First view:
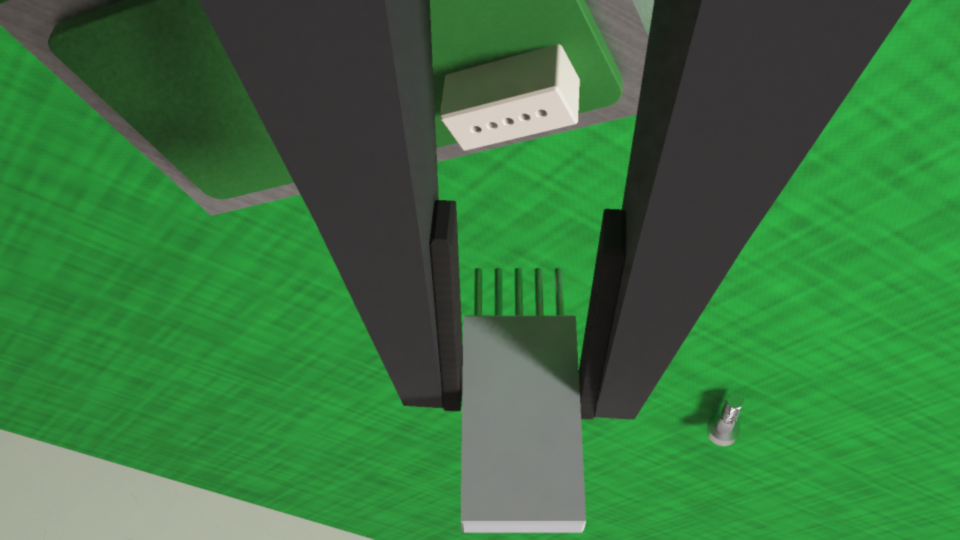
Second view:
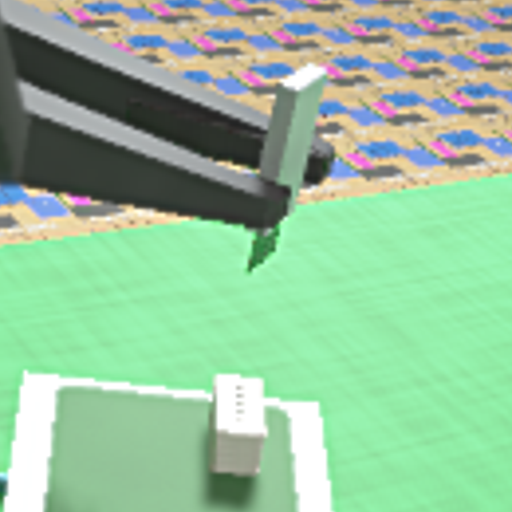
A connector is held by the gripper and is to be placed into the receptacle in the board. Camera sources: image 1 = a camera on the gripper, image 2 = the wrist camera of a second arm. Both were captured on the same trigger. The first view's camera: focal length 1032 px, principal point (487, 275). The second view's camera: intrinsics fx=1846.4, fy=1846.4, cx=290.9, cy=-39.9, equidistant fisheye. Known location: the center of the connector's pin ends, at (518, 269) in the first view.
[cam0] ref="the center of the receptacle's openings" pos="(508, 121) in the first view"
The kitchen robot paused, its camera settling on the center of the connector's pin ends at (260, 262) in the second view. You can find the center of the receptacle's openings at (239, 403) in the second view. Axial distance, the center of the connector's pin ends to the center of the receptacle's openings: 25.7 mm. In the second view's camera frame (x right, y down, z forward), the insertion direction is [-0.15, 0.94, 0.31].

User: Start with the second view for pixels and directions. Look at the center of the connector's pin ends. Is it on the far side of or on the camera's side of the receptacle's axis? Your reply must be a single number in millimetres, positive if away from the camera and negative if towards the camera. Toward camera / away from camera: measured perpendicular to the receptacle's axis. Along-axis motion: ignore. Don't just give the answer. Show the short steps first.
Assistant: The second view: tip at (260, 262), receptacle at (239, 403)
The first view: tip at (518, 269), receptacle at (508, 121)
Let g be the gap along the axis, d the offset away from the second view's camera, and s the offset to the right in the second view
s ≈ -0.4 mm
In the second view it looks 23.6 mm out along the axis: 0.85 g + 0.53 d = 23.6
In the first view it looks 3.0 mm across the axis (right is positive): 0.93 d + 0.36 s = 3.0
Solving: g = 25.7 mm, d = 3.4 mm
Answer: +3.4
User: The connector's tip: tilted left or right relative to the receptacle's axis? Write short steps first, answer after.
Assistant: Tip at (260, 262)
30 mm back along its center line: (299, 95)
If it were straight, that would be at (286, 96)
The difference has a component of 12.2 px right
At about 6.27 px/mm, that's 12.2 / 6.27 = 1.9 mm
Its back end leans asin(1.9 / 30) = 4° that way, so its tip points left
Answer: Left
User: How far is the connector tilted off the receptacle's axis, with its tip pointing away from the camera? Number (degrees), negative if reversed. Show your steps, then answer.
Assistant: If it were straight, the connector would be seen about 63° from end-on
It's seen about 66° from end-on
Its back end leans 66 - 63 = 3° away from the camera, so its tip points towards the camera
Answer: -3
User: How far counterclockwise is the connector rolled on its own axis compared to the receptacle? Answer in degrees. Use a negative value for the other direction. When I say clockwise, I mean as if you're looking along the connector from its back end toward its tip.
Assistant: -25
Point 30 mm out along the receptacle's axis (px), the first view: (492, 302)
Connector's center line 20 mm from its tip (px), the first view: (521, 416)
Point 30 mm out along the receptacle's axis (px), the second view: (264, 249)
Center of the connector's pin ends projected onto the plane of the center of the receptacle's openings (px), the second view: (239, 393)
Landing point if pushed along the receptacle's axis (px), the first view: (529, 116)
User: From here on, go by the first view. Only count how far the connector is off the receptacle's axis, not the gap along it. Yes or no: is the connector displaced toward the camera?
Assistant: Yes
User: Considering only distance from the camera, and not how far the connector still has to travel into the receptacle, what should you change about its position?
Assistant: Move it farther from the camera
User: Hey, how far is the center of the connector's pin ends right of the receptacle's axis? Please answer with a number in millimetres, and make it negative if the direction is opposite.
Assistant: +3.0
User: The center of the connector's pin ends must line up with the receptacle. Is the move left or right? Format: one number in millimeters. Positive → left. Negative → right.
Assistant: +3.0
